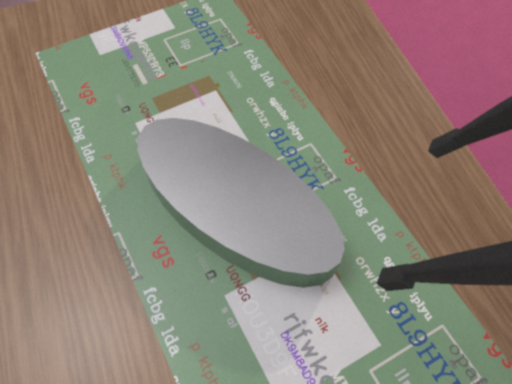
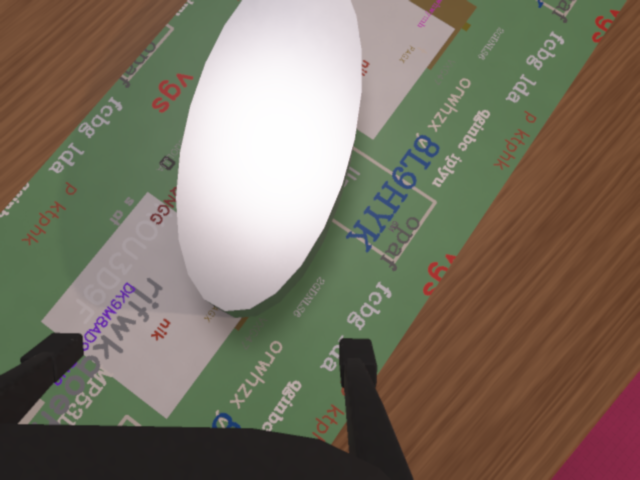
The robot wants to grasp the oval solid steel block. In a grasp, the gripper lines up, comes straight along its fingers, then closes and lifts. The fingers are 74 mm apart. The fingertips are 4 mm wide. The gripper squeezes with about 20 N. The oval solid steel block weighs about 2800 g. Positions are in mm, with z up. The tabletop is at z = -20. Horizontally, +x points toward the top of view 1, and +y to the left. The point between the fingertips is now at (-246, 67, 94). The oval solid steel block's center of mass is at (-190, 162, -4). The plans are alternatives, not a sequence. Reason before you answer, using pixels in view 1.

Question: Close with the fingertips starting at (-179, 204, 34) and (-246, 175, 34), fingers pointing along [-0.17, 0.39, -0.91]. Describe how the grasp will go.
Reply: Open fingertips: (173, 159) and (211, 250)
Their height above the table: 54 mm
Way in: clear.
Between the pads: nothing. They close 24 mm short of it.
Answer: The fingers miss it, and close on air.

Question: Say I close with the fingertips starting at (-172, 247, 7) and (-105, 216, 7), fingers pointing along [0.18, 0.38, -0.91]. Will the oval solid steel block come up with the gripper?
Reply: Open fingertips: (124, 170) and (172, 101)
Their height above the table: 27 mm
Way in: clear.
The fingers overlap it by 6 mm from their tips.
They meet a corner or a slope.
That's too steep for friction to hold.
Answer: No.
